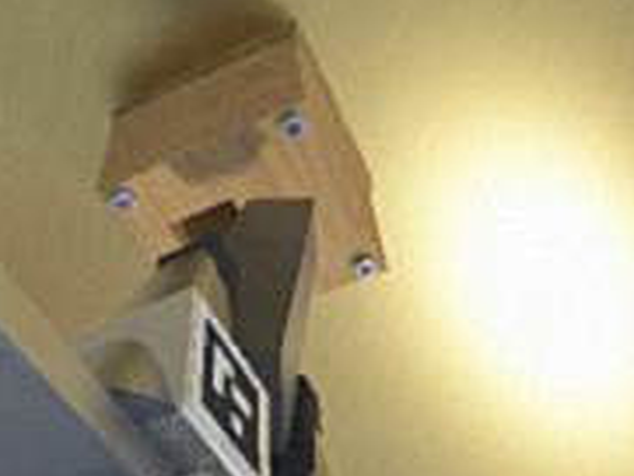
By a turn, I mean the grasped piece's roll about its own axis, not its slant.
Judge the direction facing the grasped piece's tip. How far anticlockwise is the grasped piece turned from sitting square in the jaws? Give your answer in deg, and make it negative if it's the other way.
22.1
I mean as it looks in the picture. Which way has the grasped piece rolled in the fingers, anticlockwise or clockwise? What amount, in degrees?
22.1° clockwise
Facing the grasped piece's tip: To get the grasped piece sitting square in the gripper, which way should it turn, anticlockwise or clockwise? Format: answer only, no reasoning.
clockwise
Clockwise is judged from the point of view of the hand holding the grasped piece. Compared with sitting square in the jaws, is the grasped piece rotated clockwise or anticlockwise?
clockwise
